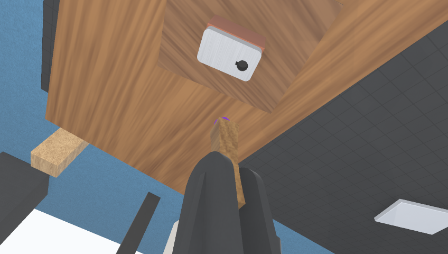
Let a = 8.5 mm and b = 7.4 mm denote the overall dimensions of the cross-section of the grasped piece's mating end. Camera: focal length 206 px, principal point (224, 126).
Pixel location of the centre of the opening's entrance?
(242, 65)
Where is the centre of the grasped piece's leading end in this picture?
(224, 120)
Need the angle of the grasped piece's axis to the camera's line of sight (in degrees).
42.3 degrees
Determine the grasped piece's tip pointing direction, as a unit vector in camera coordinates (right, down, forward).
[0.00, -0.70, 0.72]
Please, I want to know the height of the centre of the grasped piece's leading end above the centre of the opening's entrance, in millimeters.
60 mm
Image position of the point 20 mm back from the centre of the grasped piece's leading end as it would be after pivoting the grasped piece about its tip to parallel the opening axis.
(215, 148)
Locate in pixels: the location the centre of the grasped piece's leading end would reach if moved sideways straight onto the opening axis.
(228, 116)
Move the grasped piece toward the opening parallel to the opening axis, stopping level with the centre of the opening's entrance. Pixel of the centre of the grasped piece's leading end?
(239, 69)
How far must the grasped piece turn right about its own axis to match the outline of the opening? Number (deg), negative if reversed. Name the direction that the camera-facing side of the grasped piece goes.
-5.4
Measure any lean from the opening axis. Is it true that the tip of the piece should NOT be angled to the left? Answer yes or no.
yes
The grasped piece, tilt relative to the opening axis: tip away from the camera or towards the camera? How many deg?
towards, 1.7 degrees
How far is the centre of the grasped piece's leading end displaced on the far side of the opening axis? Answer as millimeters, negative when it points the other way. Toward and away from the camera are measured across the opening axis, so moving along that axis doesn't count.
+3
